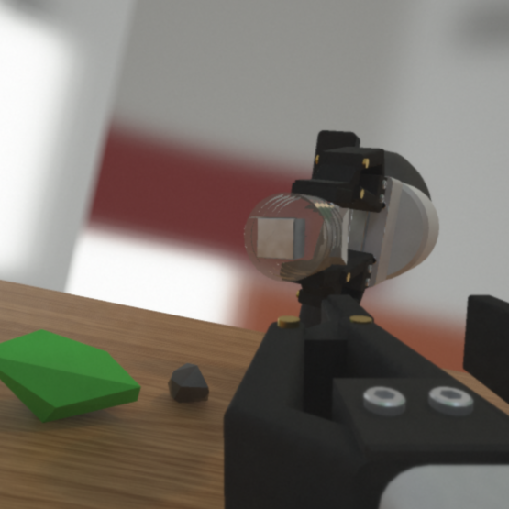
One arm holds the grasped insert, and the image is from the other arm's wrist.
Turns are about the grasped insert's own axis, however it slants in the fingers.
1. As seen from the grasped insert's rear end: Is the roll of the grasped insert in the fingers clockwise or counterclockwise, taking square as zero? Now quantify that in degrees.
clockwise, 7°
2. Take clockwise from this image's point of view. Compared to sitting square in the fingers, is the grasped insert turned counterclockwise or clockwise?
counterclockwise
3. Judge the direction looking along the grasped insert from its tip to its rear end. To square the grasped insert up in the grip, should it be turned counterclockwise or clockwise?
clockwise
